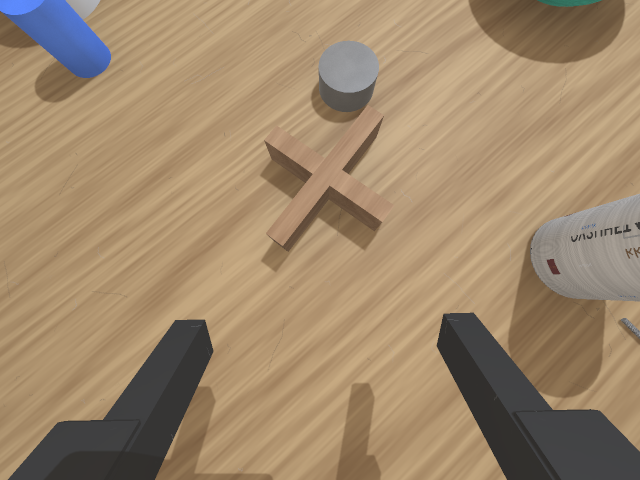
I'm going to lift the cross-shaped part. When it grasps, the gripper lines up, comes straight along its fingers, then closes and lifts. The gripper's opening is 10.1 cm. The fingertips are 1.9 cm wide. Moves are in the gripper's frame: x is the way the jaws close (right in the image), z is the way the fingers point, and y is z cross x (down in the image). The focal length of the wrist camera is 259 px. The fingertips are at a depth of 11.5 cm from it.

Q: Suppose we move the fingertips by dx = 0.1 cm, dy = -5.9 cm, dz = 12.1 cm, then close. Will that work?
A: No

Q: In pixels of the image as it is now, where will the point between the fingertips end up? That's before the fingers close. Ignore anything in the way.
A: (321, 158)
